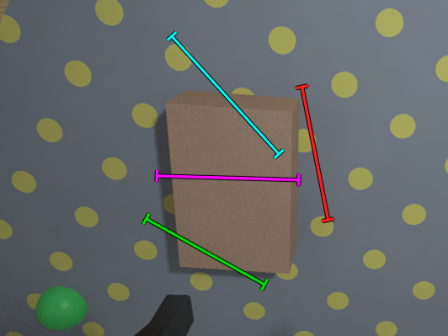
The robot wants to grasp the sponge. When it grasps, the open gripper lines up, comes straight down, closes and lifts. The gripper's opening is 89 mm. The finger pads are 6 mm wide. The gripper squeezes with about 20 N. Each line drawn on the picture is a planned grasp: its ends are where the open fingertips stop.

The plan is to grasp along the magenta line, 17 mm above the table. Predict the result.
It's held firmly, and lifts cleanly.
